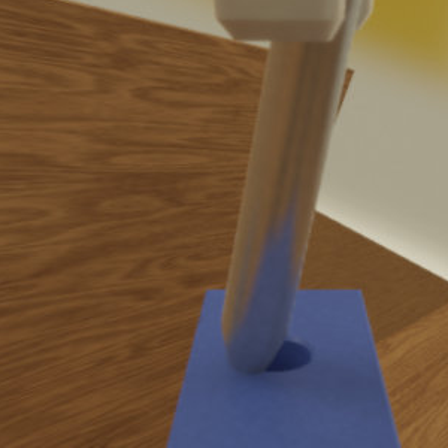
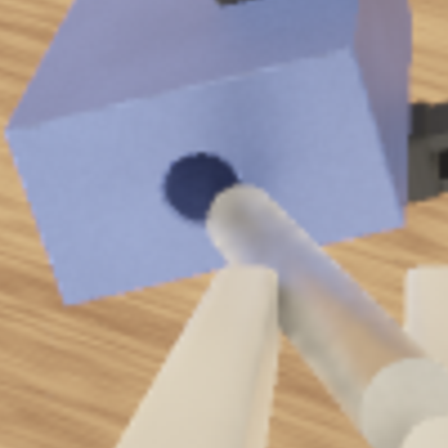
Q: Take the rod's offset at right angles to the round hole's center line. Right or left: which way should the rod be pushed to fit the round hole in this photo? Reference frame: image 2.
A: It should be pushed to the left.

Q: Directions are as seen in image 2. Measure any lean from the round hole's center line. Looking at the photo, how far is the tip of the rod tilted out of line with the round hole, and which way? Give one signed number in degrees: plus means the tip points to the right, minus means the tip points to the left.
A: -12.3°

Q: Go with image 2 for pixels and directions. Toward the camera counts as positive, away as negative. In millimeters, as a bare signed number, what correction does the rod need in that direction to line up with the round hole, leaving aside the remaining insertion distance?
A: 1.1

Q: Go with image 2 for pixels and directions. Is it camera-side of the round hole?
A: No.

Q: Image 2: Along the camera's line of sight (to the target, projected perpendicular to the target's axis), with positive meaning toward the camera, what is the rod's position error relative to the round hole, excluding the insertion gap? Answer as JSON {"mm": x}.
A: {"mm": -1.1}

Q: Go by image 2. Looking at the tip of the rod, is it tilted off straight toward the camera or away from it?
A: Away
